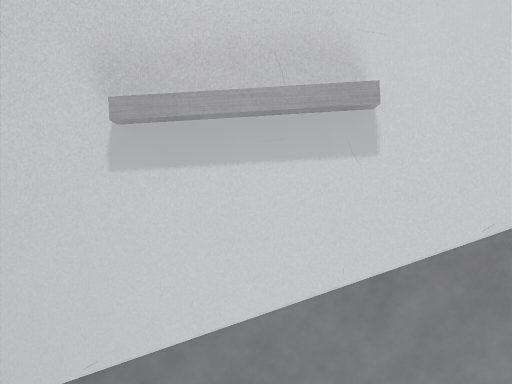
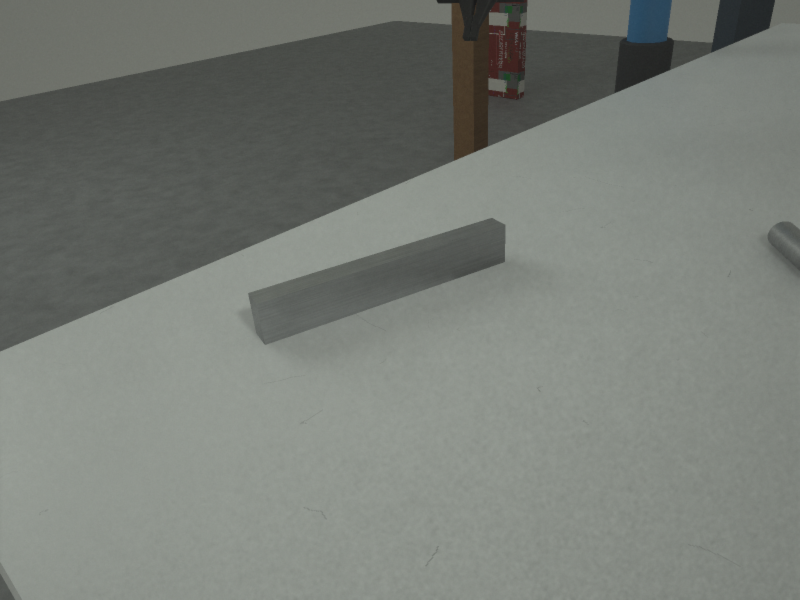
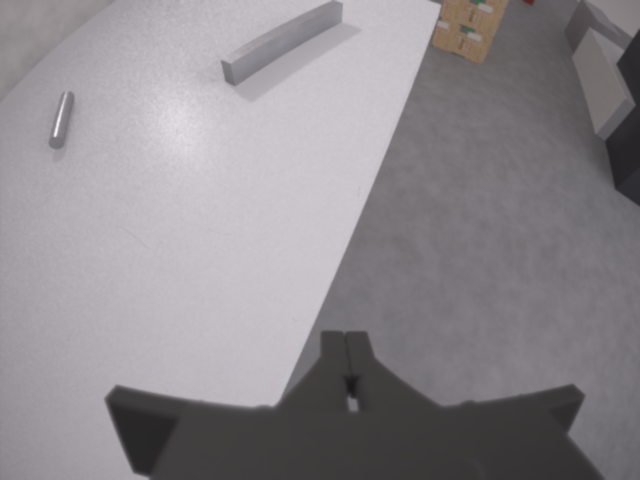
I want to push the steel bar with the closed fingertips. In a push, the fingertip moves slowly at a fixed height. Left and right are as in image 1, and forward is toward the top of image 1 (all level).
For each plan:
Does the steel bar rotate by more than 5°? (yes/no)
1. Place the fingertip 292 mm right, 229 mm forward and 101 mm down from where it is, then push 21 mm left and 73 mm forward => yes
